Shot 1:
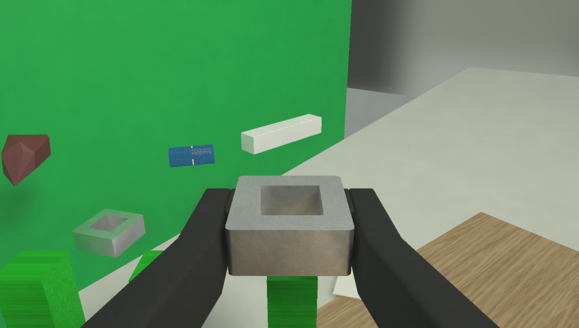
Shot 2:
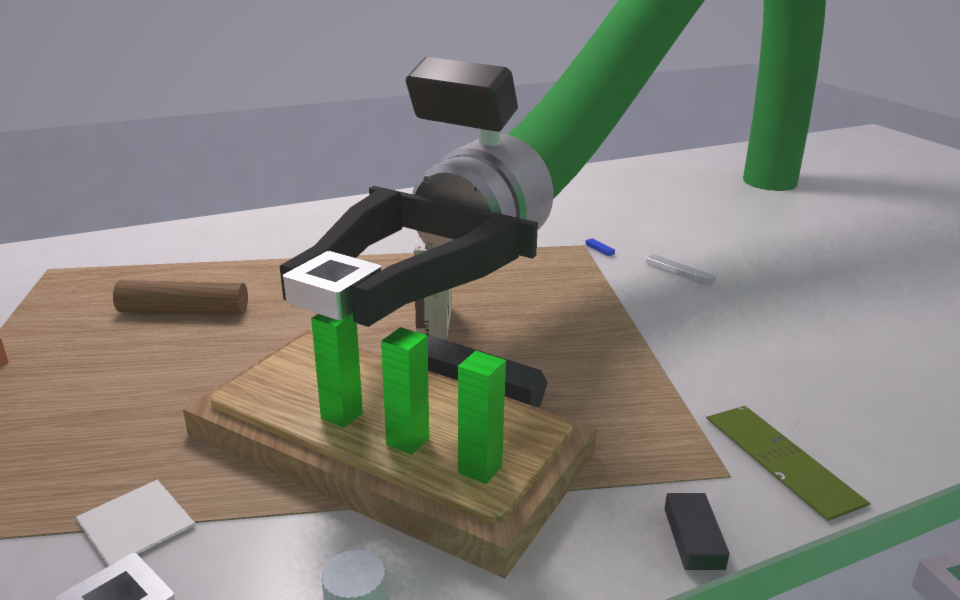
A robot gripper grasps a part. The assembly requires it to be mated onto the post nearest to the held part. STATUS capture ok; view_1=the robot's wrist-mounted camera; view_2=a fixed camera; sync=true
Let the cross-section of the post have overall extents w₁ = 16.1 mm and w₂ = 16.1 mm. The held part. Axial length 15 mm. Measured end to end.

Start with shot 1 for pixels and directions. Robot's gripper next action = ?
It's lined up and straight, so slide it straight on.
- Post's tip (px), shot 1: (292, 264)
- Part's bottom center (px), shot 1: (289, 241)
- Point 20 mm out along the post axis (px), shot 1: (292, 212)
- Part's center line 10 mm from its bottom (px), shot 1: (289, 214)
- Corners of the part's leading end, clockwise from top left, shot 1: (241, 214), (337, 214), (351, 276), (227, 276)
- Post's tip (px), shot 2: (333, 315)
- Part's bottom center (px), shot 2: (335, 298)
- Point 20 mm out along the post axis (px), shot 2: (330, 280)
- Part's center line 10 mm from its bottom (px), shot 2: (333, 280)
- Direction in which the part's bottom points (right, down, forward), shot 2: [-0.01, 0.89, 0.46]
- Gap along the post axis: 9.8 mm
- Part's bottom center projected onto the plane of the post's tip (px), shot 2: (336, 315)
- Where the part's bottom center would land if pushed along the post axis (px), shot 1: (289, 266)
